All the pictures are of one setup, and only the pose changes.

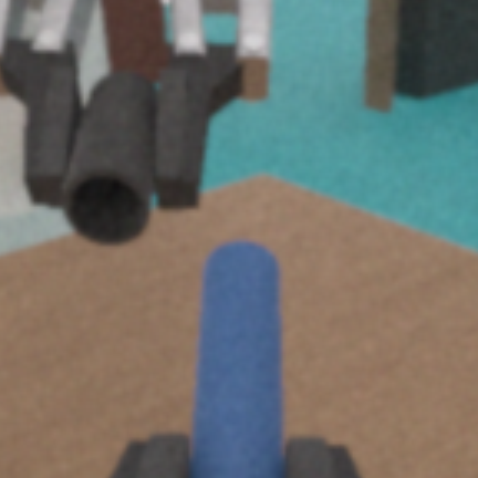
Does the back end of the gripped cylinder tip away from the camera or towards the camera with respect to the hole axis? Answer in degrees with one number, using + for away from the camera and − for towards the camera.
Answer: 0
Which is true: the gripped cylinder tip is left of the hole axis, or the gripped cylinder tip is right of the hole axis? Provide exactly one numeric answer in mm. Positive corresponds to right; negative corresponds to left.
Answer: 29.7
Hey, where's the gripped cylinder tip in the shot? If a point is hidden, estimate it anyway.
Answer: [241, 267]
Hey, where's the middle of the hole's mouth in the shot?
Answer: [106, 208]
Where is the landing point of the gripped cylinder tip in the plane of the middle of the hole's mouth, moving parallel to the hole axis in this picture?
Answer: [242, 216]

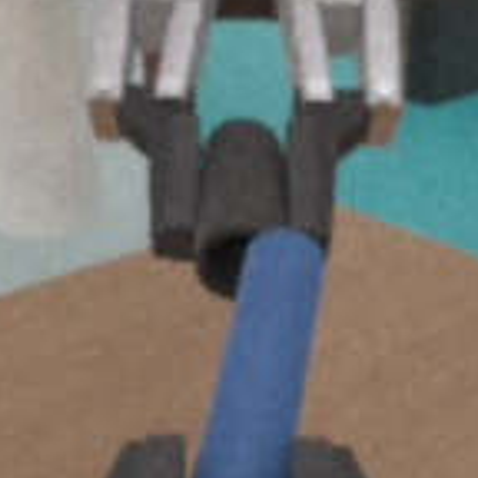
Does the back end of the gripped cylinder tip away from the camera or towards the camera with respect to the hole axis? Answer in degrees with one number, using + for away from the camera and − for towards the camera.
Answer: 4
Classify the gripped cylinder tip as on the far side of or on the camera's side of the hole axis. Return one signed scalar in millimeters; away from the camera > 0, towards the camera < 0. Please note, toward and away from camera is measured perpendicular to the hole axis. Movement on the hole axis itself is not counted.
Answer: -4.9
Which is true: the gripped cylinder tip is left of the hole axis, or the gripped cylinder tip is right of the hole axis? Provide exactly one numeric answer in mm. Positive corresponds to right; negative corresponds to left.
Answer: 9.7
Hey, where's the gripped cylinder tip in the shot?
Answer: [287, 255]
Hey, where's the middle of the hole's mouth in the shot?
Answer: [239, 265]
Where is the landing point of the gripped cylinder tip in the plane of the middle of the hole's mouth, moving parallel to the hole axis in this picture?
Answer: [286, 245]

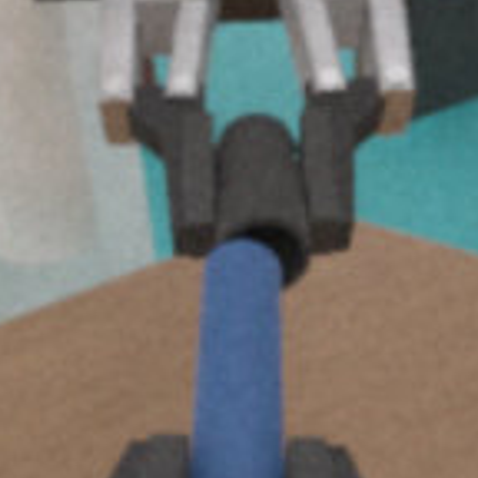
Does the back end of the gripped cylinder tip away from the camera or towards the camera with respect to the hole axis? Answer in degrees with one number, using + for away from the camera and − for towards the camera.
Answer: 2
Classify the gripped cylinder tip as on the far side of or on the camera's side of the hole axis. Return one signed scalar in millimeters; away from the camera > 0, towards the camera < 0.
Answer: 0.7
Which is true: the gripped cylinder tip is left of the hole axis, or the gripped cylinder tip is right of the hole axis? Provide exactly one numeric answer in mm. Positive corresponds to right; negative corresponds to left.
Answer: -4.7
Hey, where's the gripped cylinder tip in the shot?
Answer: [241, 267]
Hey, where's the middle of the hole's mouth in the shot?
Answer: [264, 257]
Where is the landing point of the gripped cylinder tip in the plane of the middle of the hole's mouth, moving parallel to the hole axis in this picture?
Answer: [241, 262]
